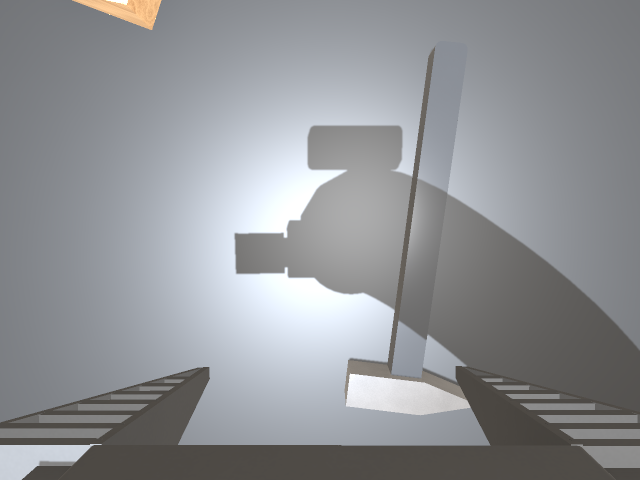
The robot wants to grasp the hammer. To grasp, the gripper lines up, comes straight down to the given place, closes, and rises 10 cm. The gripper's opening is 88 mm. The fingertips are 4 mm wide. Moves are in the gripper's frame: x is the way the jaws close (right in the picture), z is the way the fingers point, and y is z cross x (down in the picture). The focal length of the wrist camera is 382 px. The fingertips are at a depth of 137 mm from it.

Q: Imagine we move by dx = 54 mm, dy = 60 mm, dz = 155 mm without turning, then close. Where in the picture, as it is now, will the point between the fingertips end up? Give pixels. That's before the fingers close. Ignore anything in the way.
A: [400, 361]

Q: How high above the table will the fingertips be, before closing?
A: 5 mm

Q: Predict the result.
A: It's held firmly, and lifts cleanly.

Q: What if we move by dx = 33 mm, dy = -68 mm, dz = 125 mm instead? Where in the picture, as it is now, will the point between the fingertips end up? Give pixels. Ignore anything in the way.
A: [378, 193]

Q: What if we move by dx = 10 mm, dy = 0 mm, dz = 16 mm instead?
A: [357, 355]

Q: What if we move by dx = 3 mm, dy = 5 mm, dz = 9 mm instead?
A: [338, 375]

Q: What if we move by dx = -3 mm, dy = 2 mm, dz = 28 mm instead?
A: [324, 348]

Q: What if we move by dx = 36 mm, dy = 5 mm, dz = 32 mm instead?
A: [412, 351]

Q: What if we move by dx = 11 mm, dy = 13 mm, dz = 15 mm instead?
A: [360, 386]

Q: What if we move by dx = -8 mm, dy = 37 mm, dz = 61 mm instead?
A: [316, 391]

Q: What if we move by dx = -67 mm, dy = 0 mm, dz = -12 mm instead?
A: [130, 388]
